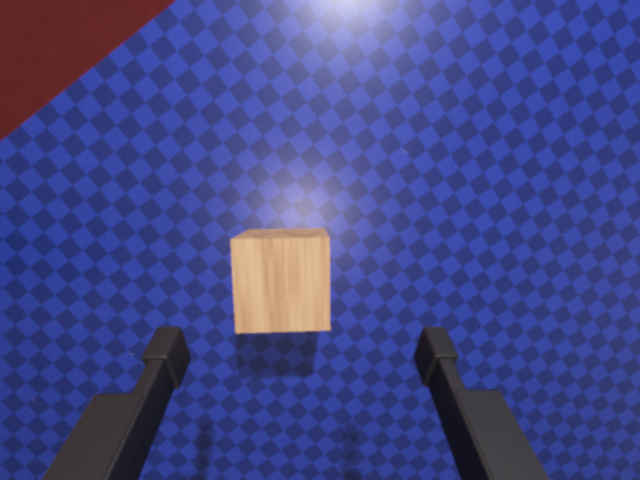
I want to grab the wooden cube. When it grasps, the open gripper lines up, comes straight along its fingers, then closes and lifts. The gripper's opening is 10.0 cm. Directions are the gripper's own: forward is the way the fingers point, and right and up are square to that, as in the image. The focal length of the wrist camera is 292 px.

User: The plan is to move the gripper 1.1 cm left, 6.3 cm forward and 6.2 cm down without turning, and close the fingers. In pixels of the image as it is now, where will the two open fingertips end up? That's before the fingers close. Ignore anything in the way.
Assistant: (219, 325) and (356, 326)

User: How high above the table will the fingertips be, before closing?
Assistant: 2.7 cm

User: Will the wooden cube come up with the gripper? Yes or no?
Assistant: No
